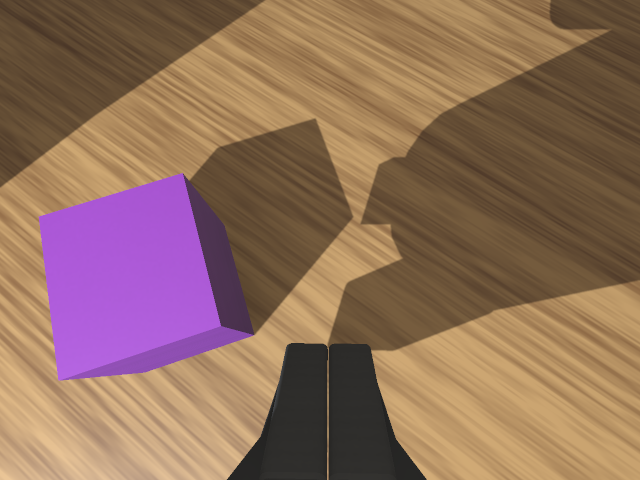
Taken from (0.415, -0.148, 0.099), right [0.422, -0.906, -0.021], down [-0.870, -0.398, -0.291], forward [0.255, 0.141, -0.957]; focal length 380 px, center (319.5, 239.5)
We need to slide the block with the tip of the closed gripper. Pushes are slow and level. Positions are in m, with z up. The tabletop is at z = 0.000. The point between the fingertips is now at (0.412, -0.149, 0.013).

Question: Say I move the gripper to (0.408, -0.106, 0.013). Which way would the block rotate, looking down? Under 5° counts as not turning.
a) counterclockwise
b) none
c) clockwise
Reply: c
